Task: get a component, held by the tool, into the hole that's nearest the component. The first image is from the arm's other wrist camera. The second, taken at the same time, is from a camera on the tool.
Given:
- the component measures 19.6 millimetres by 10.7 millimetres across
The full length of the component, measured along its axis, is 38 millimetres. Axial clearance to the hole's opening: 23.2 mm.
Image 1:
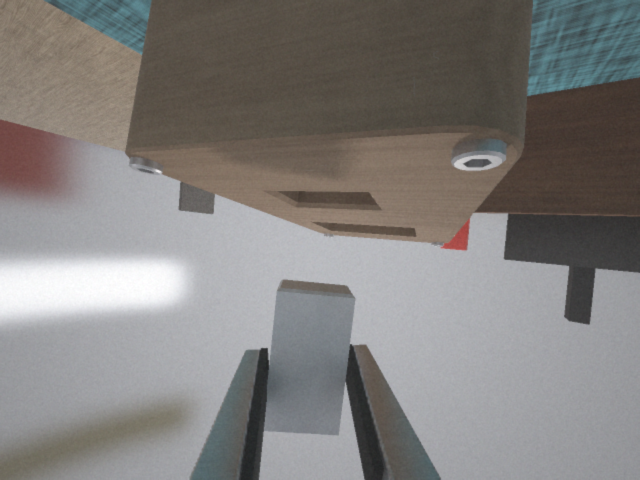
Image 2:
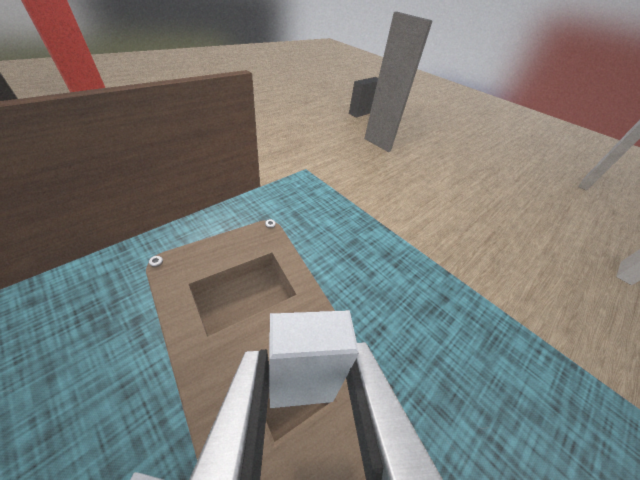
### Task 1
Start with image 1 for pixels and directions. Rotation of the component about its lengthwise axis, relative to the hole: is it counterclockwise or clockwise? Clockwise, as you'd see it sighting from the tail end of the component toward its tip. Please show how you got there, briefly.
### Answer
Across its tip, its midline runs from (281, 283) to (349, 289)
Matched to the hole, that would run from (286, 280) to (348, 293)
So it's rolled about 26° clockwise
Final answer: clockwise

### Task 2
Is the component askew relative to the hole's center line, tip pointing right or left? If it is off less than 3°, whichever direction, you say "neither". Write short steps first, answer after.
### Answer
Tip at (315, 286)
30 mm back along its center line: (304, 393)
If it were straight, that would be at (302, 402)
The difference has a component of 0.6 px right
At about 3.74 px/mm, that's 0.6 / 3.74 = 0.2 mm
Its tail end leans asin(0.2 / 30) = 0° that way
Final answer: neither

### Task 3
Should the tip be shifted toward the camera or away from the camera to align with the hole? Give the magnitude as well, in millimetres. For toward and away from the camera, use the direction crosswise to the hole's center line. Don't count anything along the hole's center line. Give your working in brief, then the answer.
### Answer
Tip at (315, 286), hole at (325, 201)
Gap along the axis ≈ 23.2 mm
Pushed straight in, it lands at (325, 201)
Its miss has a component of 0.2 px away from the camera
Scale that way ≈ 0.8 px/mm
Offset = 0.2 / 0.8 = 0.2 mm
Final answer: 0.2 mm toward

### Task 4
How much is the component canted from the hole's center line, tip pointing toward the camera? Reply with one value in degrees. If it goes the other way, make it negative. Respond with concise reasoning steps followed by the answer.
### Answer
If it were straight, the component would be seen about 96° from end-on
It's seen about 104° from end-on
Its tail end leans 104 - 96 = 8° away from the camera, so its tip points toward the camera
Final answer: 8
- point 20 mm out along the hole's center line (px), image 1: (316, 274)
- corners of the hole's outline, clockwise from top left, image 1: (269, 192), (365, 193), (377, 209), (297, 206)
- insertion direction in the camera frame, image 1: [0.12, -0.99, 0.07]
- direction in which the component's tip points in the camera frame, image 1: [0.11, -0.99, -0.07]
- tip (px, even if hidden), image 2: (300, 387)
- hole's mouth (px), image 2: (295, 398)
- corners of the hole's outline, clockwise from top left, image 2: (256, 396), (312, 361), (333, 400), (274, 442)
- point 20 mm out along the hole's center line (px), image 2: (300, 389)
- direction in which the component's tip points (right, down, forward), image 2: [-0.13, 0.72, 0.69]
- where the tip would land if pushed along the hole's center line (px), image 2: (294, 397)
